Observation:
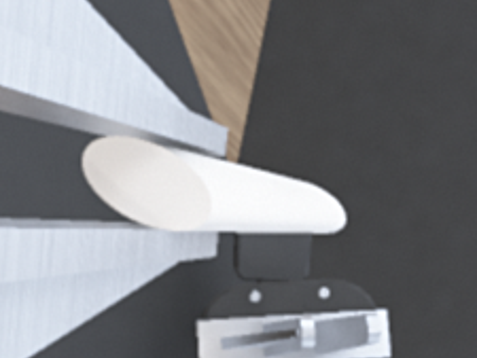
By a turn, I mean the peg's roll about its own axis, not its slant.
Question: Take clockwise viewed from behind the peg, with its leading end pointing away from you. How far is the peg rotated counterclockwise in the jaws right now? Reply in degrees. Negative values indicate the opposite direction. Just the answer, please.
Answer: -20
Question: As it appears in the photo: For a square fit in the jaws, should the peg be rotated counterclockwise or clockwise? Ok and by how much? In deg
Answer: 20 degrees counterclockwise
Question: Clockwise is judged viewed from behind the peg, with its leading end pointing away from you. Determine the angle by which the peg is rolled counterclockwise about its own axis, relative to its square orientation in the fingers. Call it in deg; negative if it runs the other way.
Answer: -20
